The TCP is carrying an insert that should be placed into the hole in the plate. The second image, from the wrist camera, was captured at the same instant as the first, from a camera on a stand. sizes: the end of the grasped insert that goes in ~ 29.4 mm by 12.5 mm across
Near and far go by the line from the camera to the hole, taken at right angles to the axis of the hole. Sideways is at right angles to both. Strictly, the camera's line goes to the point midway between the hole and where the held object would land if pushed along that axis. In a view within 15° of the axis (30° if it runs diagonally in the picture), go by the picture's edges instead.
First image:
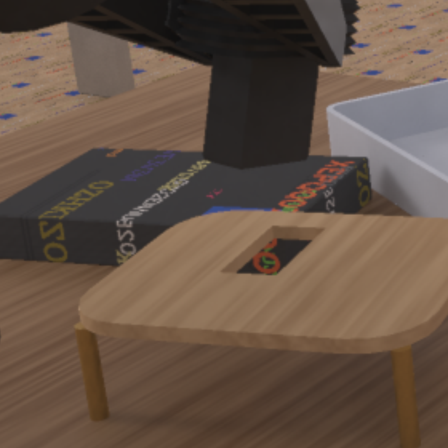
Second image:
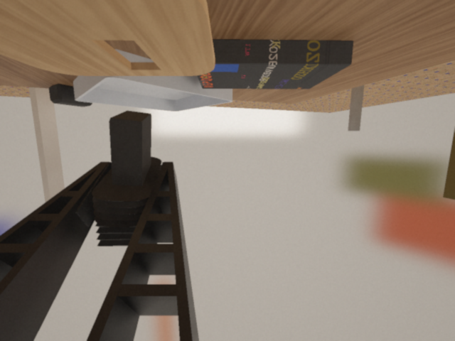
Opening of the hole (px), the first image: (274, 249)
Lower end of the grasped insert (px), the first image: (256, 160)
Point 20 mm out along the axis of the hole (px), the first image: (265, 180)
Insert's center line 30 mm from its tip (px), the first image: (268, 48)
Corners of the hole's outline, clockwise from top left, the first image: (219, 272), (272, 225), (325, 228), (276, 275)
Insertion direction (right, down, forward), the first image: [0.08, 0.95, 0.30]
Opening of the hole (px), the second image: (132, 57)
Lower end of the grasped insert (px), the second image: (133, 115)
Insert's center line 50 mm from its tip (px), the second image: (134, 206)
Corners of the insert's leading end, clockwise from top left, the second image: (110, 117), (127, 110), (151, 113), (141, 121)
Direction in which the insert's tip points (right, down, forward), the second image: [0.15, -0.92, -0.35]
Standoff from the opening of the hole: 26.7 mm
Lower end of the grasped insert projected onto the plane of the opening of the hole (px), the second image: (129, 54)
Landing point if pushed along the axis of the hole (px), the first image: (268, 253)
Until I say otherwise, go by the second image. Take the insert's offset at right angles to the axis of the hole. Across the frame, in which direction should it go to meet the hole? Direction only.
right
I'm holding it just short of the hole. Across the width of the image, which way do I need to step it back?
To the right.
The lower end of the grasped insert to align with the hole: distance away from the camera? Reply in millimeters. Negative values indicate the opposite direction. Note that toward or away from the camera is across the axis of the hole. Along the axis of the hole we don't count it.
+3.0
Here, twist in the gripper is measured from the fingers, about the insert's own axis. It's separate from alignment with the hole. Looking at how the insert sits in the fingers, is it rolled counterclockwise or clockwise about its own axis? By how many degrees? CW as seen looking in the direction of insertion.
Clockwise, 12 degrees
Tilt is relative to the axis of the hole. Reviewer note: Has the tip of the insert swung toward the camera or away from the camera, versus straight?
The tip has swung 15° toward the camera.
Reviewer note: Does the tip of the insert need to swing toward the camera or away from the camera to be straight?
The tip needs to swing 15° away from the camera.
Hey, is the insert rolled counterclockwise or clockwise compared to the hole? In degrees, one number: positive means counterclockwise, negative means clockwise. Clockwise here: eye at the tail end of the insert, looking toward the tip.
-13
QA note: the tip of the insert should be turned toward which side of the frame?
Left
